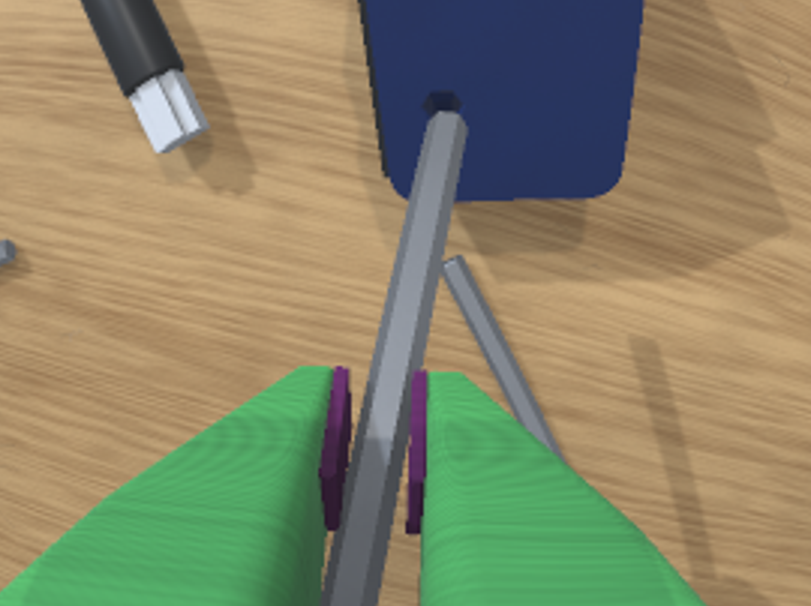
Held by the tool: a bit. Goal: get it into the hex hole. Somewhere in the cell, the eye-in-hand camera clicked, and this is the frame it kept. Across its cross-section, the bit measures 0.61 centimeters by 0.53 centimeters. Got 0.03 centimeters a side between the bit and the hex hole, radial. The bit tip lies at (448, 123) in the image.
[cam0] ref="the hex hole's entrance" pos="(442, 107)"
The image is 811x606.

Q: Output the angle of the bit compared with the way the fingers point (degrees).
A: 22

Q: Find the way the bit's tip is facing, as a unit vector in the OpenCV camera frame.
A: [0.17, -0.89, 0.41]

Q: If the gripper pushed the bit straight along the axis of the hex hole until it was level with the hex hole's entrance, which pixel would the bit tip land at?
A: (446, 83)

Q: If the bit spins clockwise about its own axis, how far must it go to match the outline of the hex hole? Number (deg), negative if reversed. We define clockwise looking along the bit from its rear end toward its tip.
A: -7

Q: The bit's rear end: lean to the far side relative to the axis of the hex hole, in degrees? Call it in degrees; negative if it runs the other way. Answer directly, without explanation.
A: 10

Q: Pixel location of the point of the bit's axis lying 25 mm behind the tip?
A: (420, 251)

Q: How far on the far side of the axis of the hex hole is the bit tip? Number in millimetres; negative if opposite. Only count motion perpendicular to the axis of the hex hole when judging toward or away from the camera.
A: -4.8

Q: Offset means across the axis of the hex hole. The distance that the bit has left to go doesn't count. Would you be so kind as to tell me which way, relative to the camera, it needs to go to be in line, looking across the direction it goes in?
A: Away from the camera
